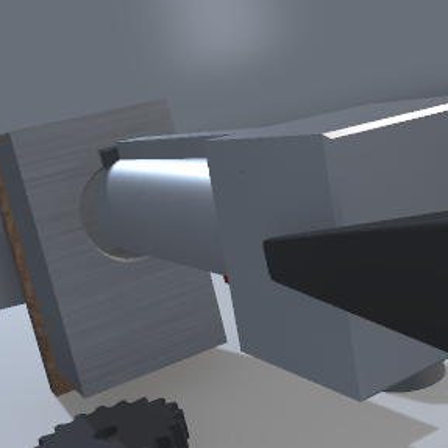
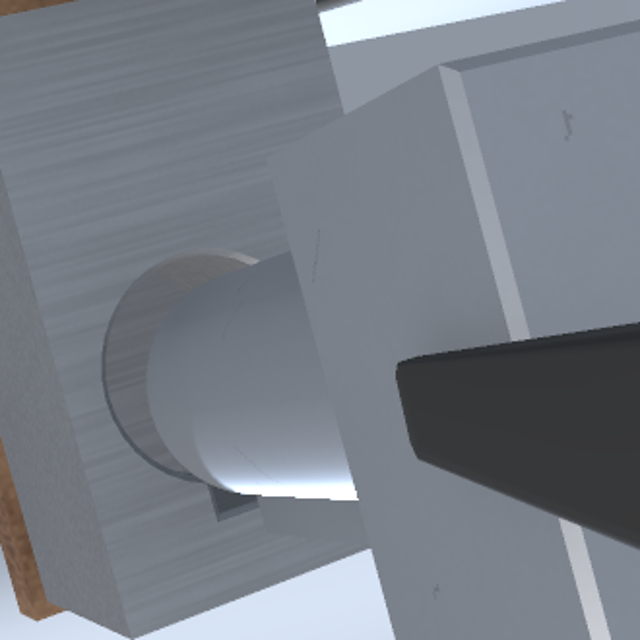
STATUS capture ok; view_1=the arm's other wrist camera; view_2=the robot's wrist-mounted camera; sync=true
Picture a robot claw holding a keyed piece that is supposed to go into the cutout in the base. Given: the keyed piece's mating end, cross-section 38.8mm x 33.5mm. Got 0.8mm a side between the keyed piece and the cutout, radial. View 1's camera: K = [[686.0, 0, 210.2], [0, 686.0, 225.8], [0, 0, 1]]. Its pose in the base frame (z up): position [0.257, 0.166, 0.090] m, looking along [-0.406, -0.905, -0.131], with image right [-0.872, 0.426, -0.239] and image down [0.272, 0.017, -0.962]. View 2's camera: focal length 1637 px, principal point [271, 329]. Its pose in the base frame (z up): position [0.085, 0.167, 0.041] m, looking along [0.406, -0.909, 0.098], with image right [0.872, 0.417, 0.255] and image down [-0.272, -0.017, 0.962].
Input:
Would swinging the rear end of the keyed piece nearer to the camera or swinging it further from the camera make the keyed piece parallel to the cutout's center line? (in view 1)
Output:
nearer
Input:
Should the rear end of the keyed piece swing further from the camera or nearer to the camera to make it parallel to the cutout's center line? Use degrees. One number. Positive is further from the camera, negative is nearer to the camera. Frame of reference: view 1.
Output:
-5.5
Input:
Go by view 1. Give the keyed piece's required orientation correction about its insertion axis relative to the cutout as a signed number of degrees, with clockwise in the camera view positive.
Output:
-1.7°
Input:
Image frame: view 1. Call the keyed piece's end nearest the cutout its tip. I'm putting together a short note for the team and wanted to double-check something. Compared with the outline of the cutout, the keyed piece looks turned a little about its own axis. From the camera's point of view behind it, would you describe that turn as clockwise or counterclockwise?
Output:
Clockwise
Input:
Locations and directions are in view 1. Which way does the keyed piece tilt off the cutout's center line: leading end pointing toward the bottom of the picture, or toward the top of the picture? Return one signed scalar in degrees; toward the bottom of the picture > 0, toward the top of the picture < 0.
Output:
-3.6
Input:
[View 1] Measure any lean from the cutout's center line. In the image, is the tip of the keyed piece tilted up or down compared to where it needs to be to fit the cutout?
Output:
up
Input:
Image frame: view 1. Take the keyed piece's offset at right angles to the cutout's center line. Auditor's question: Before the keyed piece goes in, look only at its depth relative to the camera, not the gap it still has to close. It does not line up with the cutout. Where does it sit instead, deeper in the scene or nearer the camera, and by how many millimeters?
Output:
Nearer the camera, 0.9 mm
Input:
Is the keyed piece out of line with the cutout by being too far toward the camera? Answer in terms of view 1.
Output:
Yes
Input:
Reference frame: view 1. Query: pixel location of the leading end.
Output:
[139, 203]
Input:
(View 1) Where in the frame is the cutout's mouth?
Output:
[129, 210]
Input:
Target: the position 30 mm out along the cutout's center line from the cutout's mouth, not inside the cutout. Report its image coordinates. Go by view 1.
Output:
[159, 210]
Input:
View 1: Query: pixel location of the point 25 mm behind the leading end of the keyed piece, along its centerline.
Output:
[173, 207]
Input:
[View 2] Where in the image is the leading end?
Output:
[252, 382]
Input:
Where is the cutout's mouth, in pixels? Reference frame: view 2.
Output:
[213, 365]
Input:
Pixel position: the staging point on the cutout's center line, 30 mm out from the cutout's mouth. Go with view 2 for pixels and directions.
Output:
[295, 366]
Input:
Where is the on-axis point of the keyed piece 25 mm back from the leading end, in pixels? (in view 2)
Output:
[309, 373]
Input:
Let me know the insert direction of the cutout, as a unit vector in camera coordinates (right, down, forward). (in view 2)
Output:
[-0.42, 0.02, 0.91]
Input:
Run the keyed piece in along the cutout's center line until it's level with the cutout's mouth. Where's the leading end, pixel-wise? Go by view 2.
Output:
[218, 381]
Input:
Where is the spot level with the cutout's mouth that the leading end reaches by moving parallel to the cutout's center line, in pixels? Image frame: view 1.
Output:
[127, 203]
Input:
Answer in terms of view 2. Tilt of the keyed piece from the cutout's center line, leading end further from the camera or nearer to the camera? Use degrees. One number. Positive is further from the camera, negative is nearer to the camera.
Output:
5.7
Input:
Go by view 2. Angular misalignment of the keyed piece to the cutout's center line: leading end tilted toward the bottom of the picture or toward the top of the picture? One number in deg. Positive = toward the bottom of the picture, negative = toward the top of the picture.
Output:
3.3
